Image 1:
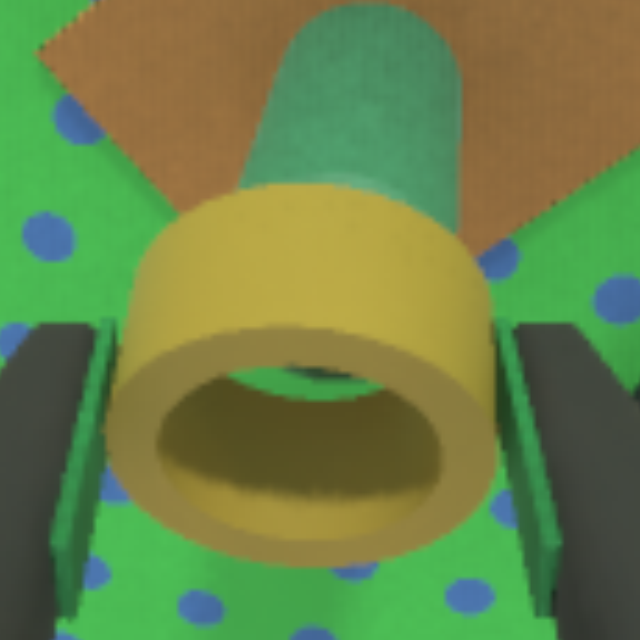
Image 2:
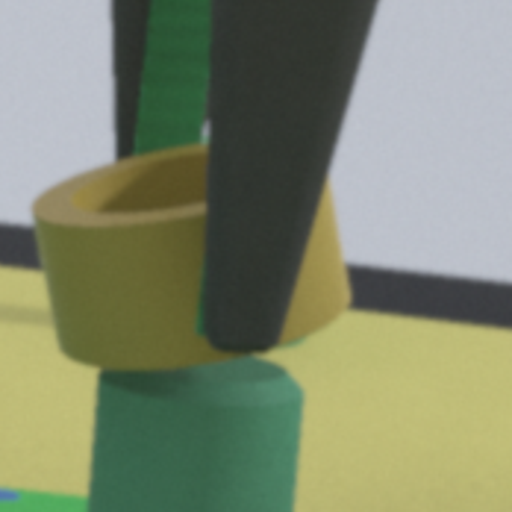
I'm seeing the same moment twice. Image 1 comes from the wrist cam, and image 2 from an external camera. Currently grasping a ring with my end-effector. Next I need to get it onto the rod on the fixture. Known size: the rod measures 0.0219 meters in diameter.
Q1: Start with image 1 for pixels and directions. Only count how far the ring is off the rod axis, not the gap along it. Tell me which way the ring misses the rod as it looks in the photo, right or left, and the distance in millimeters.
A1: Left, 1.4 millimeters
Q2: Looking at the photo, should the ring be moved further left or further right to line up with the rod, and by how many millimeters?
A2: Further right, 1.4 mm
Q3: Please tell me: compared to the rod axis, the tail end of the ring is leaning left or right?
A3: right
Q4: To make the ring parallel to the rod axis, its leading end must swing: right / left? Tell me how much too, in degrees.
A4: 5° right
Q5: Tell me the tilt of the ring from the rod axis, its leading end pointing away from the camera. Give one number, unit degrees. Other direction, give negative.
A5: -15
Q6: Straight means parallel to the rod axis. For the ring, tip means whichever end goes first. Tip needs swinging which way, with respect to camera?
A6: Away from the camera.
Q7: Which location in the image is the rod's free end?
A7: (331, 292)
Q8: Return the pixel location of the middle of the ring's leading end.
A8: (311, 315)
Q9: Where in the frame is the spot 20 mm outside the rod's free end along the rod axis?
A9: (307, 421)
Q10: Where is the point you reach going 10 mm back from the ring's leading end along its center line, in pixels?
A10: (304, 404)
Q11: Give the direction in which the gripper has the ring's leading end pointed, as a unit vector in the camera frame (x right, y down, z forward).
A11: [0.06, -0.61, 0.79]
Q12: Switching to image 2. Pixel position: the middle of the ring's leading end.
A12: (203, 322)
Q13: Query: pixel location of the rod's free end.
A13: (202, 364)
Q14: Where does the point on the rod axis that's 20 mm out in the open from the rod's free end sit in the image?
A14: (217, 179)
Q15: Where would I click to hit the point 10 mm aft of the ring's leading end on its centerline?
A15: (186, 233)
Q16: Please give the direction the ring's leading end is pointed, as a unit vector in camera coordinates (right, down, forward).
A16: [0.21, 0.95, 0.22]
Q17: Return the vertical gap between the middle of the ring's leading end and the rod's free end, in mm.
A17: 4.3
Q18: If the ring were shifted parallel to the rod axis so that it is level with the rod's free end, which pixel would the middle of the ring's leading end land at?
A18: (199, 361)
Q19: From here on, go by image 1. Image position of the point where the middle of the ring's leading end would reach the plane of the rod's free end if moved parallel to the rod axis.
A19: (316, 290)
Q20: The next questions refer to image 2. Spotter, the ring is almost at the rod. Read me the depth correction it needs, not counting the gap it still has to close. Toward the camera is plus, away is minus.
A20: +1.3 mm
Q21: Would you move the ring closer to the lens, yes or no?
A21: Yes
